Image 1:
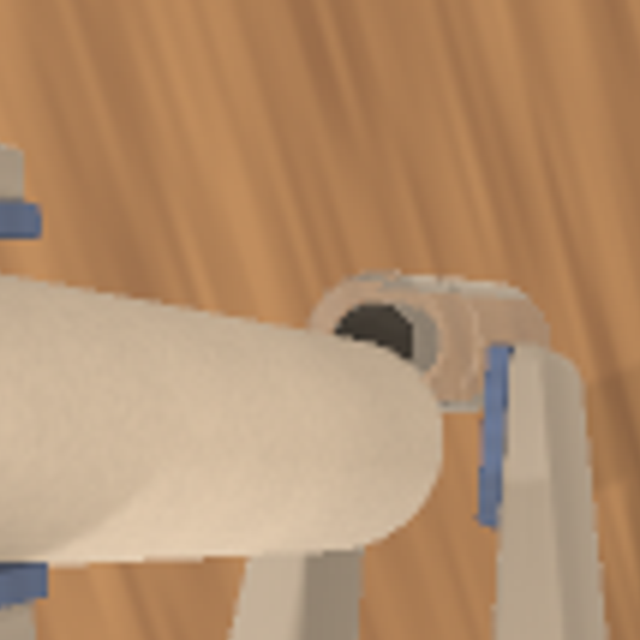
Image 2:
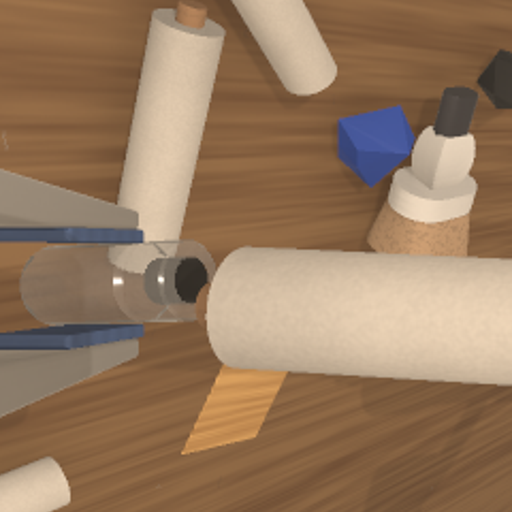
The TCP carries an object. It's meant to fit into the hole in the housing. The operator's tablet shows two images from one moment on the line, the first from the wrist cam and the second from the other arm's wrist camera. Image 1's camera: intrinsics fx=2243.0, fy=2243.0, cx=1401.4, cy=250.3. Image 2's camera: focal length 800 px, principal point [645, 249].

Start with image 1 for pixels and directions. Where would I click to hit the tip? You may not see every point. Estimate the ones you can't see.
[360, 446]
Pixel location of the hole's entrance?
[372, 343]
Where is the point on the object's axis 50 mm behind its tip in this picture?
[12, 422]
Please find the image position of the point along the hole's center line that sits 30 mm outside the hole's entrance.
[167, 337]
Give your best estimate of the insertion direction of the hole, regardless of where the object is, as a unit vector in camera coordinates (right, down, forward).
[0.02, 0.05, 1.00]
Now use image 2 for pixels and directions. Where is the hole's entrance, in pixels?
[191, 280]
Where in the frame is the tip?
[210, 305]
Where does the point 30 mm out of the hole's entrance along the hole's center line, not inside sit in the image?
[386, 272]
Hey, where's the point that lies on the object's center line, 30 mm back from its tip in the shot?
[428, 317]
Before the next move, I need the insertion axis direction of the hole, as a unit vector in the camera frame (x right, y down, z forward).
[-0.99, 0.04, 0.15]
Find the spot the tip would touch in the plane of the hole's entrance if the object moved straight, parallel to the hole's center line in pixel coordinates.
[149, 307]
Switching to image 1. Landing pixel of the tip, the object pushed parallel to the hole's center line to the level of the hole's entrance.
[412, 442]
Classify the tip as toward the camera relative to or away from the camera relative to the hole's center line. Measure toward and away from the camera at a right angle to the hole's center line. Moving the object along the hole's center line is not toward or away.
toward
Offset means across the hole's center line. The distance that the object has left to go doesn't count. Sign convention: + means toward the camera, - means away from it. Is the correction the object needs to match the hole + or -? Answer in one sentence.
The correction is -.
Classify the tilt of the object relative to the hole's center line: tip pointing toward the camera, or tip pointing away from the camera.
away
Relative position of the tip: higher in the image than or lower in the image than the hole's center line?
lower
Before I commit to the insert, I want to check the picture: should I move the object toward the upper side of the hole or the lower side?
Move it toward the upper side in the picture.
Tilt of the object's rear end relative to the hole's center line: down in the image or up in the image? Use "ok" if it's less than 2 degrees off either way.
up
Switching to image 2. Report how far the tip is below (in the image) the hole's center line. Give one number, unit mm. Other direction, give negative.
3.6
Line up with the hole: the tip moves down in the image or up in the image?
up
